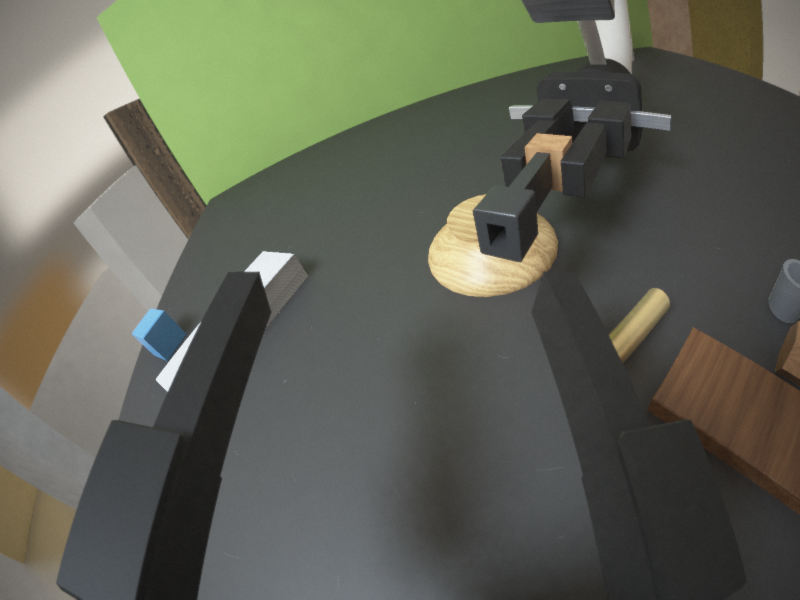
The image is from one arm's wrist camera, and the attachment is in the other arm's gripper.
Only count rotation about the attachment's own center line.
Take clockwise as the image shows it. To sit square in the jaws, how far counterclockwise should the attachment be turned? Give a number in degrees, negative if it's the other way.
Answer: 1.8

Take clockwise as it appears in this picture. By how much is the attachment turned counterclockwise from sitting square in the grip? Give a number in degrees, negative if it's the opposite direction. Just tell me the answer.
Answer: -1.8
